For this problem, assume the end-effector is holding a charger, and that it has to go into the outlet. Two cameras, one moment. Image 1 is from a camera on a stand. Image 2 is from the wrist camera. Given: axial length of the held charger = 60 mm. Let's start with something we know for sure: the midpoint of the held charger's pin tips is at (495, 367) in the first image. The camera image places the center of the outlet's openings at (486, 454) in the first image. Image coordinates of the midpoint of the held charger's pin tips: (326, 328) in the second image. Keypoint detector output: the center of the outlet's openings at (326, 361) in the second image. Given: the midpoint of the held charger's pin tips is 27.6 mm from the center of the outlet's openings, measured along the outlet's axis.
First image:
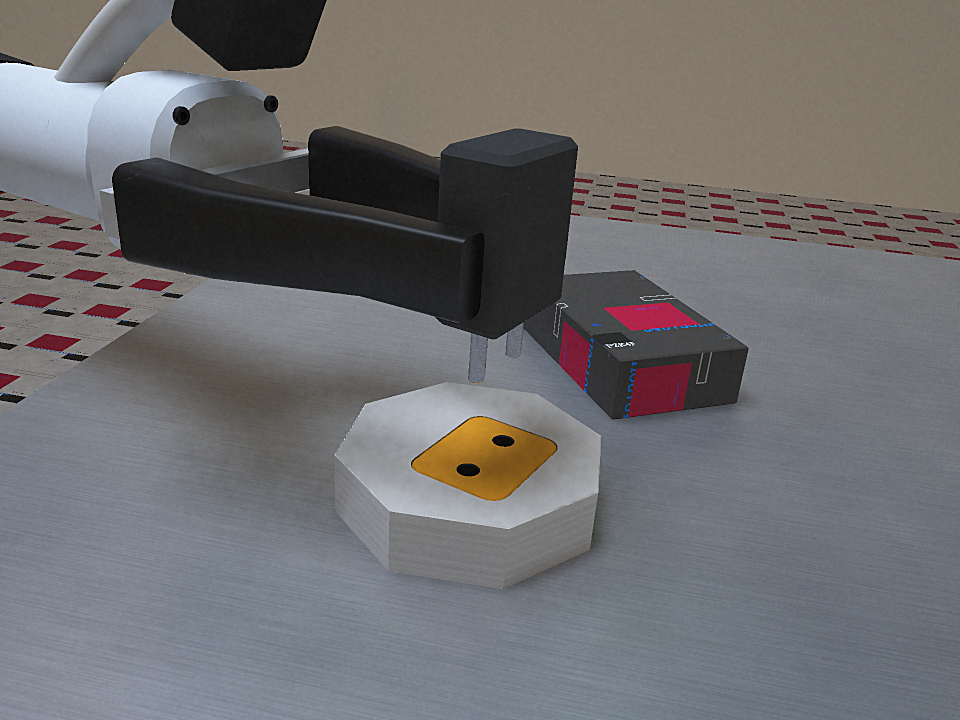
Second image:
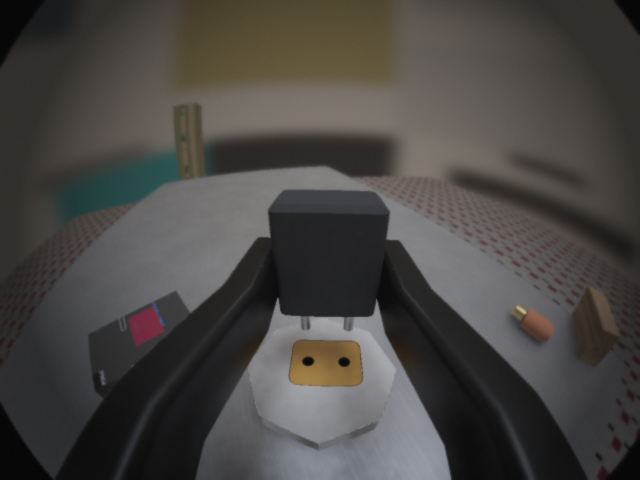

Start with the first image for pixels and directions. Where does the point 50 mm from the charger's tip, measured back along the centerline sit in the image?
(510, 181)

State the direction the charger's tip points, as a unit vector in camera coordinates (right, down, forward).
[-0.06, 0.90, 0.43]

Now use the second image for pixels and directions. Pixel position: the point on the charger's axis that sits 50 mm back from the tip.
(328, 224)

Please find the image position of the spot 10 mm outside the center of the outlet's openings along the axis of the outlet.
(326, 351)

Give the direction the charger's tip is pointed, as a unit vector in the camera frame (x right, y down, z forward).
[-0.02, 0.90, 0.44]

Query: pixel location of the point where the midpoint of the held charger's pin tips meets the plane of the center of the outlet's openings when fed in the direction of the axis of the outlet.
(326, 360)

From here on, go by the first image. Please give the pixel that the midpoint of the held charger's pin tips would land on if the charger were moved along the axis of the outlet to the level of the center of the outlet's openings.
(488, 455)

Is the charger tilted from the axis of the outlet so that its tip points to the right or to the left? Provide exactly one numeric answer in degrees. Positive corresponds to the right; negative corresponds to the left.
-0.1

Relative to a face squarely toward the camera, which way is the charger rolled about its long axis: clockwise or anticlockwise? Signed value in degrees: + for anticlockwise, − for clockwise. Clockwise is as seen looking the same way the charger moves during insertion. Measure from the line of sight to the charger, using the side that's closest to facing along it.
-28.7

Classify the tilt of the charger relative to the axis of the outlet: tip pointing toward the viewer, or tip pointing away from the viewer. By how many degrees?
toward, 0.1°

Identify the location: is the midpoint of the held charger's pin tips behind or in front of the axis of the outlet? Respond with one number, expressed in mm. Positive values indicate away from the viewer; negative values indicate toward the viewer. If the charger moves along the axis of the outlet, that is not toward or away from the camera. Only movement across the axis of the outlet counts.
0
